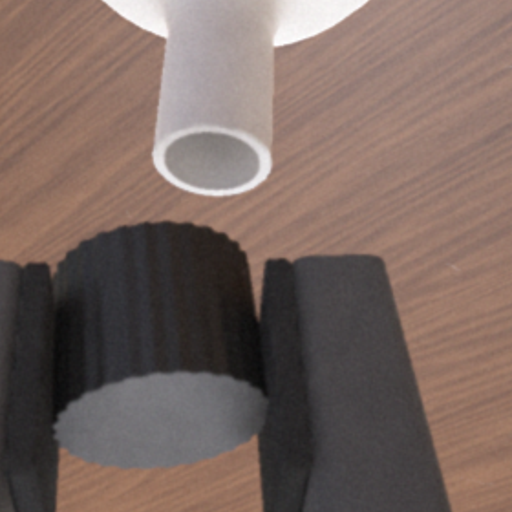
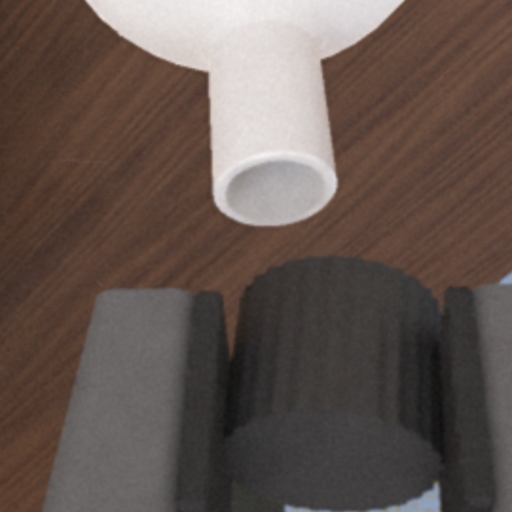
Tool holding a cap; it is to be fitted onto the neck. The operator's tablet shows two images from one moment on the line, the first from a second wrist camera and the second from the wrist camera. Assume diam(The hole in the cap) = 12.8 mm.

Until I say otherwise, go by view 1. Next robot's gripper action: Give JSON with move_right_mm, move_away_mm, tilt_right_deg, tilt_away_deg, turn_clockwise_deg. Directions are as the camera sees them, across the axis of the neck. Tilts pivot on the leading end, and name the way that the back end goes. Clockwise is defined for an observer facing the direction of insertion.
{"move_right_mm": 4.9, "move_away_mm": 0.3, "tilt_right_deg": -10, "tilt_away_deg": 0, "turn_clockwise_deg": 0}
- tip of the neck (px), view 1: [211, 162]
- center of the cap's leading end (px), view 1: [151, 275]
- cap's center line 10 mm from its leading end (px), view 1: [160, 384]
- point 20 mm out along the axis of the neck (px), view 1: [198, 354]
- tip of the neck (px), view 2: [275, 191]
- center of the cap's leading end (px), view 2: [340, 312]
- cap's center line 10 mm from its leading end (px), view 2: [333, 424]
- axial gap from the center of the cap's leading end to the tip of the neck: 13 mm
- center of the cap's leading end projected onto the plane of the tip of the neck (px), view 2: [324, 189]
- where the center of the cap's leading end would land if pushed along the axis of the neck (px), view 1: [164, 155]
